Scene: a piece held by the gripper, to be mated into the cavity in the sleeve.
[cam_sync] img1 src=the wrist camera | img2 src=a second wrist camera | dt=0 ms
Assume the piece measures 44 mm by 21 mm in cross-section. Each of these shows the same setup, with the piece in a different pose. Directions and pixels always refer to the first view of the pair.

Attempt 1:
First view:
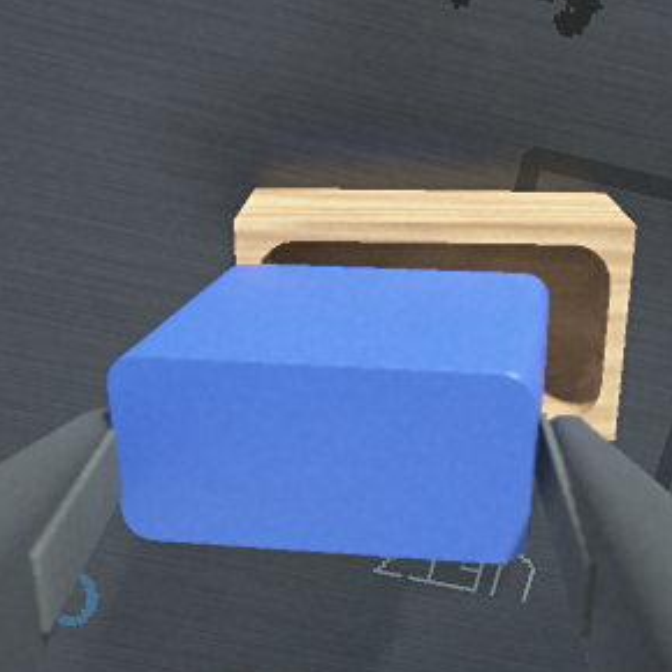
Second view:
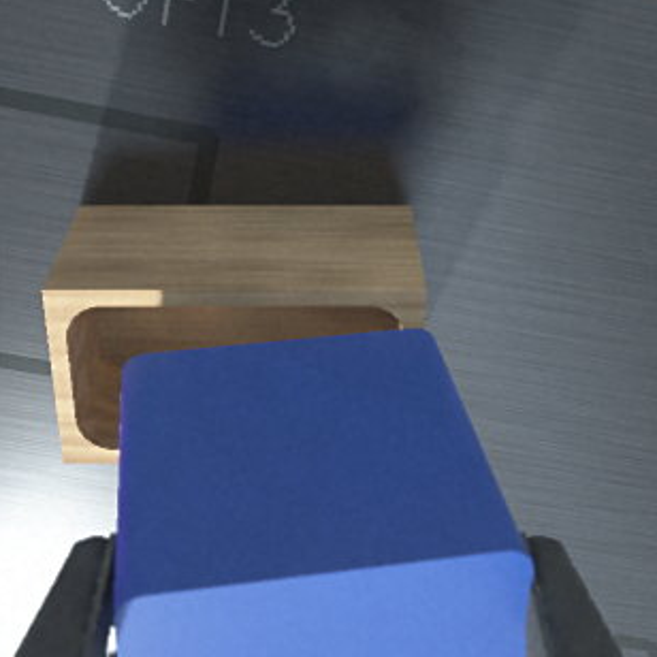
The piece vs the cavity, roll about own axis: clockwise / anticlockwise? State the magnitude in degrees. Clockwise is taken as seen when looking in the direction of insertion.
1 degree anticlockwise

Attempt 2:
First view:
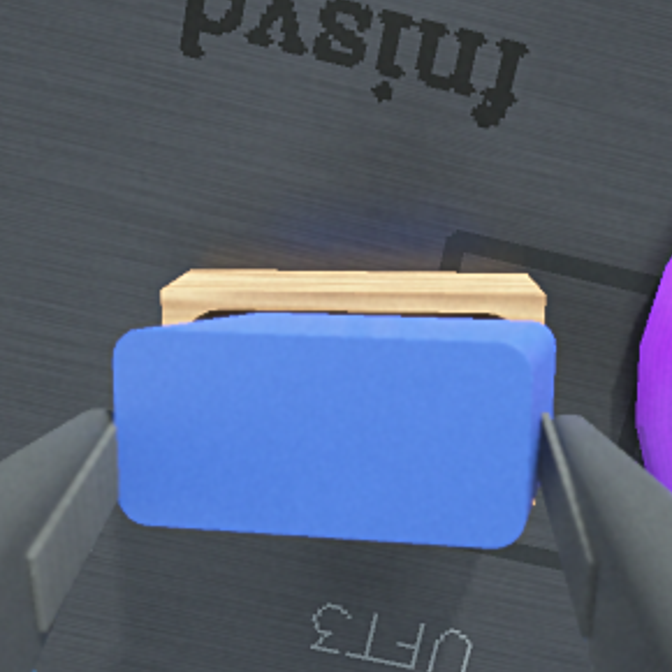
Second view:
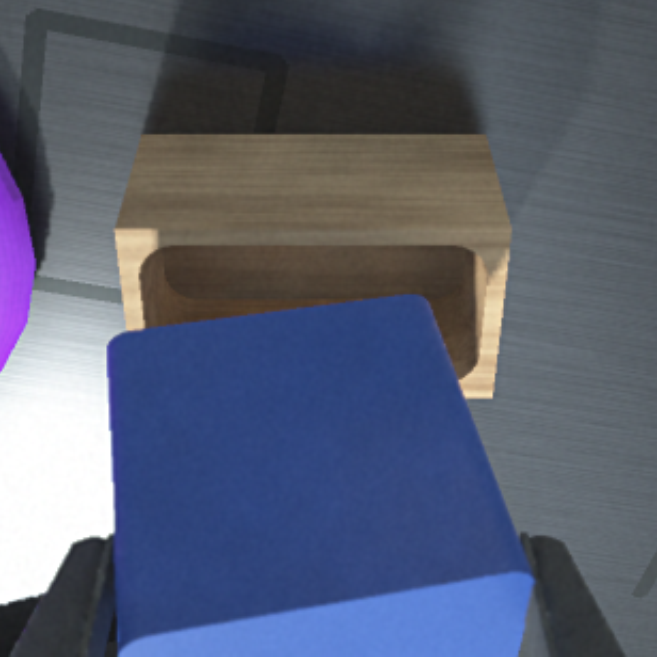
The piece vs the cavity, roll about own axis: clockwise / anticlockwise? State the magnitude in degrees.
0 degrees

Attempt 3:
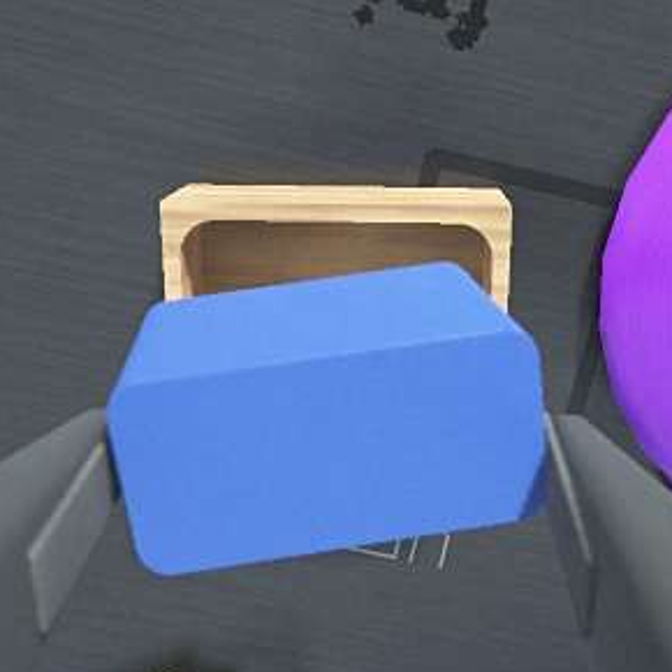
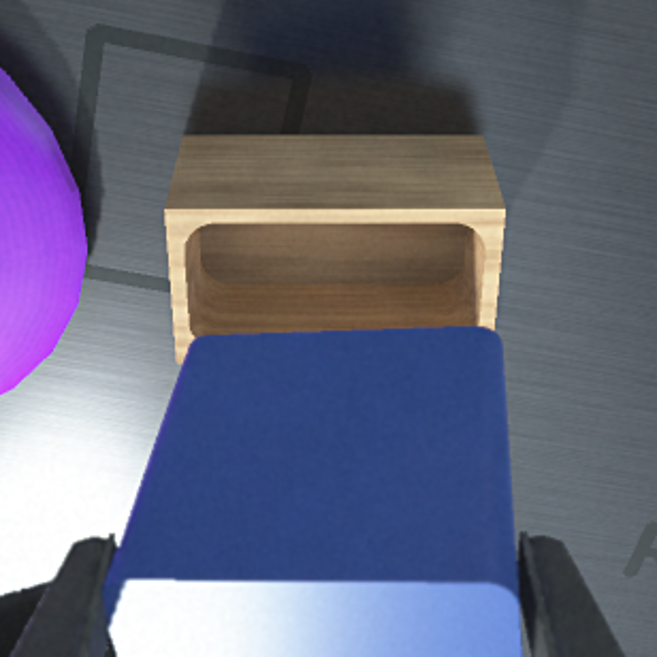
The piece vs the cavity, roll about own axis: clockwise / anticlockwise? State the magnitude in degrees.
8 degrees anticlockwise

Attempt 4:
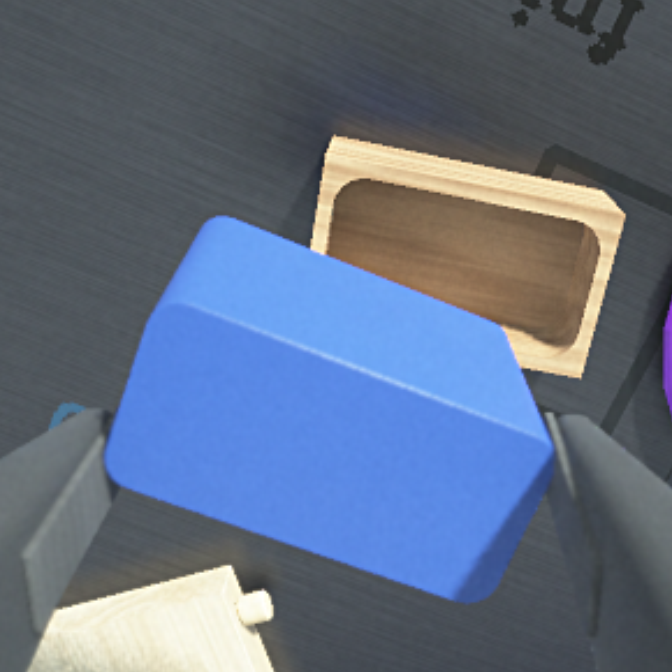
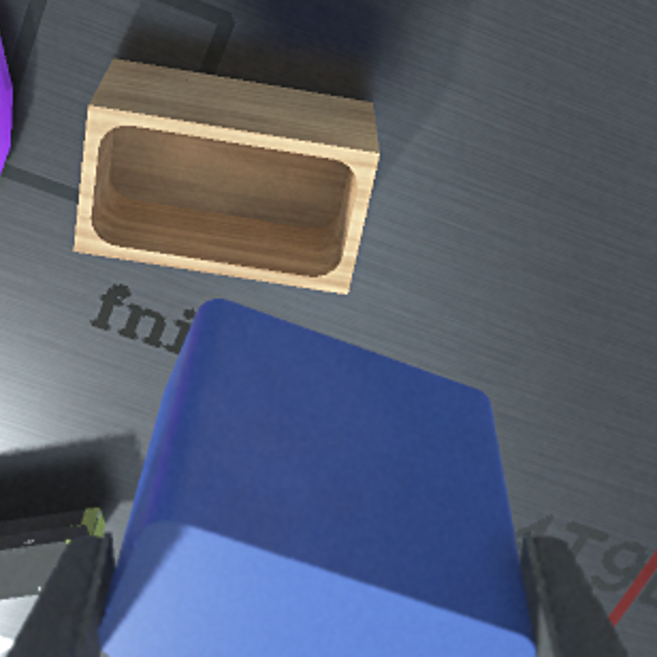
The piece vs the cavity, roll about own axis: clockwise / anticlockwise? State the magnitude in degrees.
11 degrees clockwise

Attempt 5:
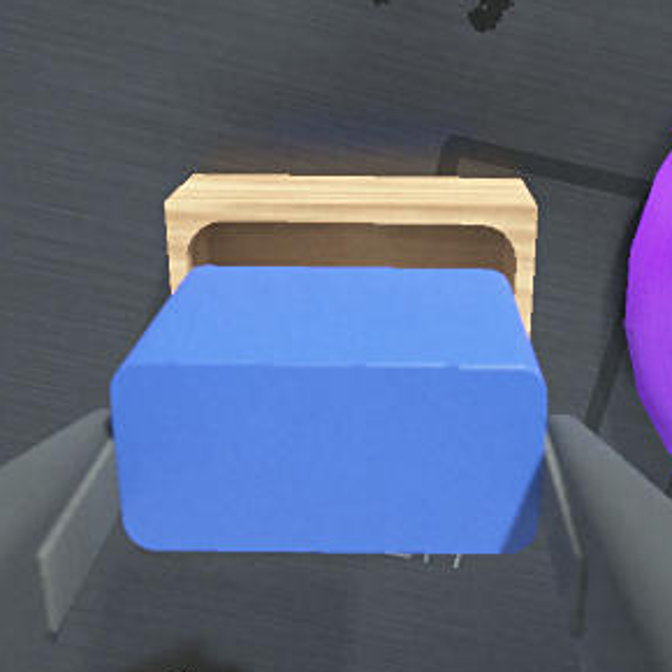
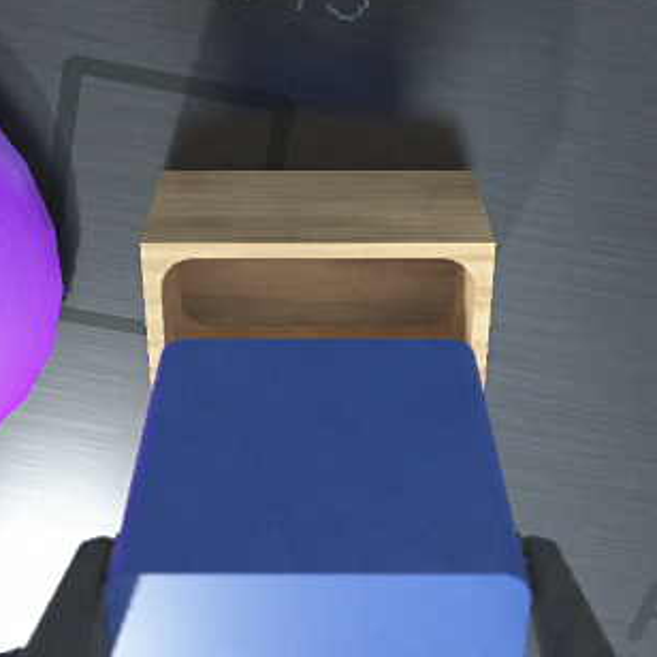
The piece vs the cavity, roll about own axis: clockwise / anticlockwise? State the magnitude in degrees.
0 degrees

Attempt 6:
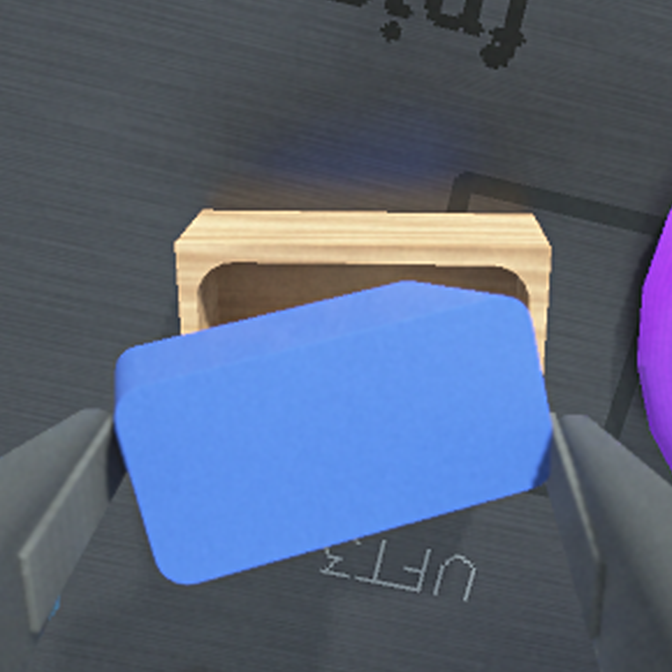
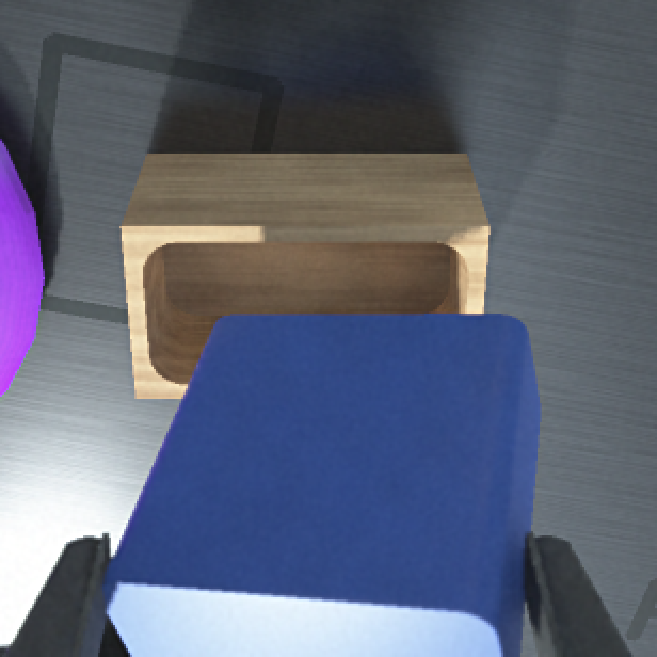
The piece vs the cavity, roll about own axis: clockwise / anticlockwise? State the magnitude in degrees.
12 degrees anticlockwise
